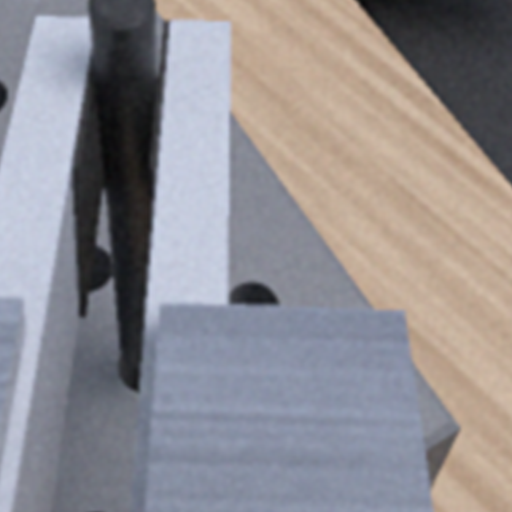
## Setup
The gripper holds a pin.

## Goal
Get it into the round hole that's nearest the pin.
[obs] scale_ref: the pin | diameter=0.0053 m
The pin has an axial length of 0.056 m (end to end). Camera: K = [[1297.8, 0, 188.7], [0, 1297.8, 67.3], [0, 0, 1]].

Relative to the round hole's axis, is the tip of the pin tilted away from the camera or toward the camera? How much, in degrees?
toward, 6°
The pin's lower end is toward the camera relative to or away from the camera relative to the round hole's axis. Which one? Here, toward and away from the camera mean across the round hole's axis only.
toward
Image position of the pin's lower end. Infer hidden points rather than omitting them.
[143, 350]
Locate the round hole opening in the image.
[145, 366]
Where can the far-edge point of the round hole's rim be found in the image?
[143, 339]
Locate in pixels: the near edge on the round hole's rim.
[147, 393]
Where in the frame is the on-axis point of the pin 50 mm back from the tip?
[124, 49]
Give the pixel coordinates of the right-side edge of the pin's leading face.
[163, 348]
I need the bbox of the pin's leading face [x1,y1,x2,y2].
[123, 332, 163, 368]
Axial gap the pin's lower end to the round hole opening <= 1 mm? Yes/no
no
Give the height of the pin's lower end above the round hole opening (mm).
6.9 mm
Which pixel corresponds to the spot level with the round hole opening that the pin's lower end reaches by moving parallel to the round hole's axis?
[145, 373]
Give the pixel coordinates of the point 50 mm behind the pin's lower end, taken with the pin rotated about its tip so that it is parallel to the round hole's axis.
[124, 97]
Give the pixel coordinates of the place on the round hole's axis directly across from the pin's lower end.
[144, 342]
